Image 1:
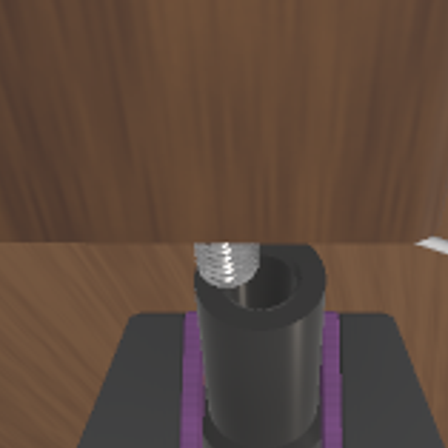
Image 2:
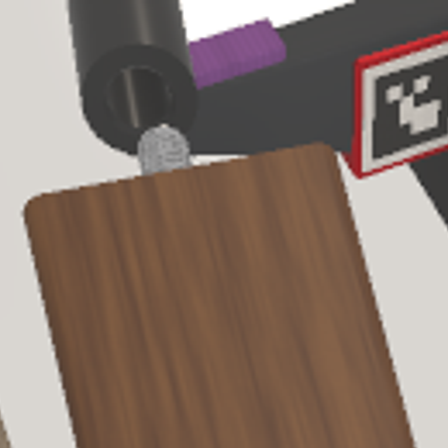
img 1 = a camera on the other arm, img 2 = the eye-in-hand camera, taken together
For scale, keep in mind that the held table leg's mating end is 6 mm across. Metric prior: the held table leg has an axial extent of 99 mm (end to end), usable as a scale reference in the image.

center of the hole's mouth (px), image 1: [260, 277]
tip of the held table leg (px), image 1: [228, 263]
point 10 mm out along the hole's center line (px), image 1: [258, 205]
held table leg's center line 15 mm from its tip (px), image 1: [219, 148]
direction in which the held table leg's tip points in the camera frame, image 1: [0.00, 0.51, 0.86]
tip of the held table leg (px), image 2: [161, 148]
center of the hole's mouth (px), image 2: [140, 102]
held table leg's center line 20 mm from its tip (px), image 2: [195, 281]
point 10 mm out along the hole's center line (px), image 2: [151, 167]
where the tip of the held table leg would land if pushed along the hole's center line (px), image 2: [157, 124]
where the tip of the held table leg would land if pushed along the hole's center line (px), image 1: [229, 289]

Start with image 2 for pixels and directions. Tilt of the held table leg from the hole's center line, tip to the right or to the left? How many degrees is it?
3° left

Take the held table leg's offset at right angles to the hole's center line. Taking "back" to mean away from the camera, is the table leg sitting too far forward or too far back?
too far back

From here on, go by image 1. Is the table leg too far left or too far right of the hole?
left

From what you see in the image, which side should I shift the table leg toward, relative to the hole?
The right
